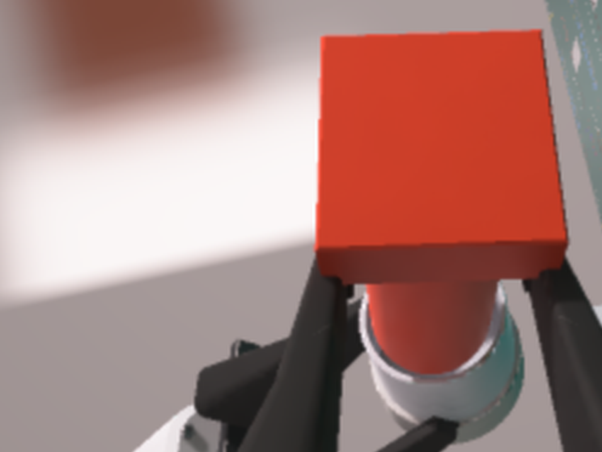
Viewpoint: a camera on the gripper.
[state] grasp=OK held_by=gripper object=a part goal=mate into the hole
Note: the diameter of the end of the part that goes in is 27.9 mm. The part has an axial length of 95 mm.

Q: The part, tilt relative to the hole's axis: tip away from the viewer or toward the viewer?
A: Away
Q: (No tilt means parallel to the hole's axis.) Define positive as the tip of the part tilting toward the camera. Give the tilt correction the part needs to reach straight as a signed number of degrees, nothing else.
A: 14
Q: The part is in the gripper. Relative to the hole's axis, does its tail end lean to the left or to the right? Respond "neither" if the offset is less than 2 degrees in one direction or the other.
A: Right
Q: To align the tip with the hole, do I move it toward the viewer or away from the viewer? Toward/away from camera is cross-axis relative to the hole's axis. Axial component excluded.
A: Away
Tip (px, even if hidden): (430,314)
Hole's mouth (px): (432,310)
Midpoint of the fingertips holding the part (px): (432,197)
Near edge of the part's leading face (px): (445,365)
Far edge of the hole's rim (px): (415,253)
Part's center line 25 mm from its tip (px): (431,280)
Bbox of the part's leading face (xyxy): [380, 264, 481, 367]
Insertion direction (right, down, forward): [0.16, 0.71, 0.69]
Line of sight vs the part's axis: 16 degrees
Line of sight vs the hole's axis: 29 degrees
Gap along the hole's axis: 4.6 mm
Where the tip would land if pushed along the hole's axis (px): (433,323)
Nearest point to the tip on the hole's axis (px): (430,301)
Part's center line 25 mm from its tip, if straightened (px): (413,258)
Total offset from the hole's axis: 3.3 mm
